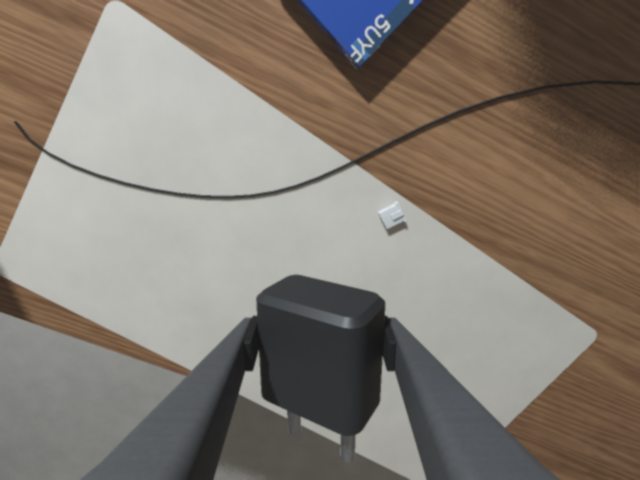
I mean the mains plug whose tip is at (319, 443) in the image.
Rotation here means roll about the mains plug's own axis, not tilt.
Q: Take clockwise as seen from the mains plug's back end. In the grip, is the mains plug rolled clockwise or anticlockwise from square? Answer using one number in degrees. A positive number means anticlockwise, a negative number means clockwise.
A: -31
